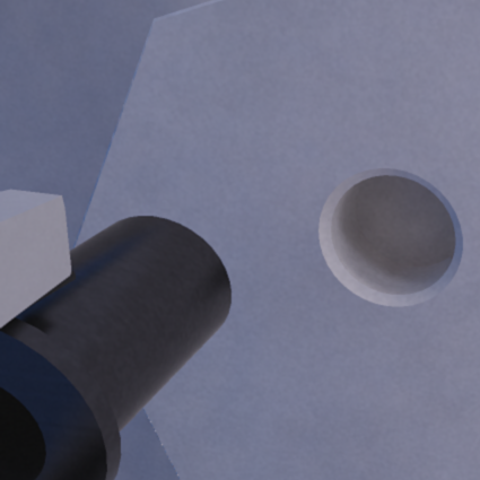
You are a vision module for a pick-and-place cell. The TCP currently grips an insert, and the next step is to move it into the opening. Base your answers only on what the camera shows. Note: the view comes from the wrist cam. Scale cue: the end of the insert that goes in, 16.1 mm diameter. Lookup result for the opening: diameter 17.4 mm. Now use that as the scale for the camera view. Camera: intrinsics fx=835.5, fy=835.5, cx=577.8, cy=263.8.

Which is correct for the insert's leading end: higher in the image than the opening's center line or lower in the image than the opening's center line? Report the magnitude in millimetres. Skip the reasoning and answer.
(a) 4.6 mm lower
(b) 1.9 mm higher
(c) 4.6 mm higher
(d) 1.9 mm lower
b
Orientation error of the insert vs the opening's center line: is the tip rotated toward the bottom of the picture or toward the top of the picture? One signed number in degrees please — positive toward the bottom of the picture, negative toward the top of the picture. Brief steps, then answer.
Tip at (161, 282)
20 mm back along its center line: (45, 376)
If it were straight, that would be at (44, 364)
The difference has a component of 12.8 px toward the bottom of the picture
At about 10.25 px/mm, that's 12.8 / 10.25 = 1.2 mm
Its rear end leans asin(1.2 / 20) = 3° that way, so its tip points toward the top of the picture
Answer: -3
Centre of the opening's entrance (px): (390, 239)
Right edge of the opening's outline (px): (453, 240)
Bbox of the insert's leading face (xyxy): [90, 215, 231, 345]
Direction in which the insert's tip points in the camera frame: [0.07, -0.40, 0.91]
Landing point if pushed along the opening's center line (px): (245, 223)
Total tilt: 4 deg
